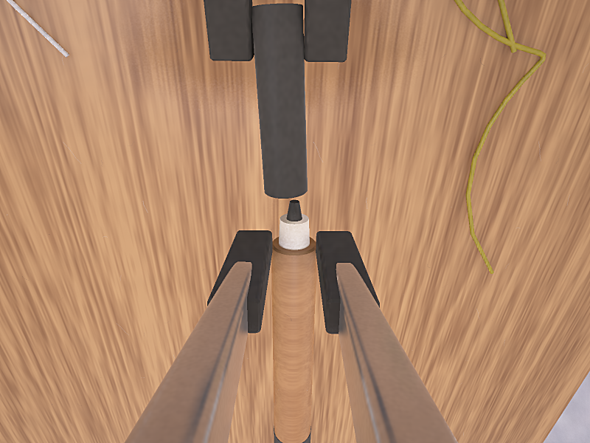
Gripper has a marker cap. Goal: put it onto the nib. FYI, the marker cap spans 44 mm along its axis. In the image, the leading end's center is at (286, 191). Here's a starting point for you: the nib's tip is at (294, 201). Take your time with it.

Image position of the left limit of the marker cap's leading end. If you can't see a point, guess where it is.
(264, 192)
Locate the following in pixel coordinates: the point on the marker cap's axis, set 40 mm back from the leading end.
(277, 25)
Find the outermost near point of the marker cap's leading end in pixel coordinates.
(285, 199)
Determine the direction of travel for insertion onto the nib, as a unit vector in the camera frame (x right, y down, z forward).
[-0.01, 0.92, 0.40]
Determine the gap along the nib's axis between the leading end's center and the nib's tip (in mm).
3.2 mm
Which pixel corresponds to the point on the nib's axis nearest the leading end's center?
(294, 190)
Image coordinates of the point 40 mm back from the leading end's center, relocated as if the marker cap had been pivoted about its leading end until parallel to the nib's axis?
(286, 25)
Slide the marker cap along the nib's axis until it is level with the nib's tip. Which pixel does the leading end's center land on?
(286, 202)
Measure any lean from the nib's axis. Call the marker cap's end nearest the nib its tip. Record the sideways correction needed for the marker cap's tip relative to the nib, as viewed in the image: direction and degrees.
Left, 3°
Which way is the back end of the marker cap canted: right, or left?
It's canted left.
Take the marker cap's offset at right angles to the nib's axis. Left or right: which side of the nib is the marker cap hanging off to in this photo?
left
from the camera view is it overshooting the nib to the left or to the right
to the left
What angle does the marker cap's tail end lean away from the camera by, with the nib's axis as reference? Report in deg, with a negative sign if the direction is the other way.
0
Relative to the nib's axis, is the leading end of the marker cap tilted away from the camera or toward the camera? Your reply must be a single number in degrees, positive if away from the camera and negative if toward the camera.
0
